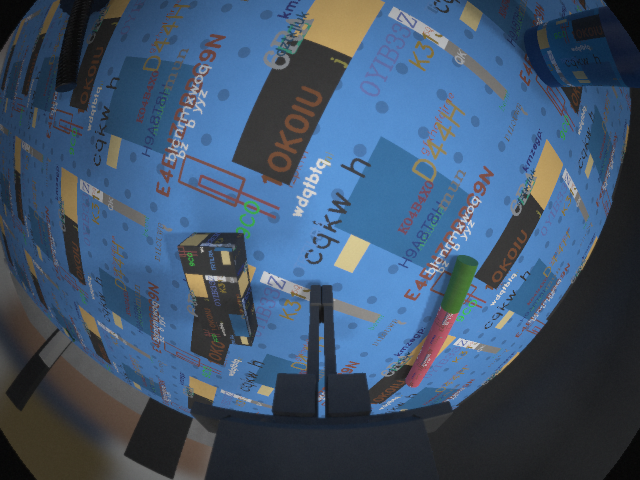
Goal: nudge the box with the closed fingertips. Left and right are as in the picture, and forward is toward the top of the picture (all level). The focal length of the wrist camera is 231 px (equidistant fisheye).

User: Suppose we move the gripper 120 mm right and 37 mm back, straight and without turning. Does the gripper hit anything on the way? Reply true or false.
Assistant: true
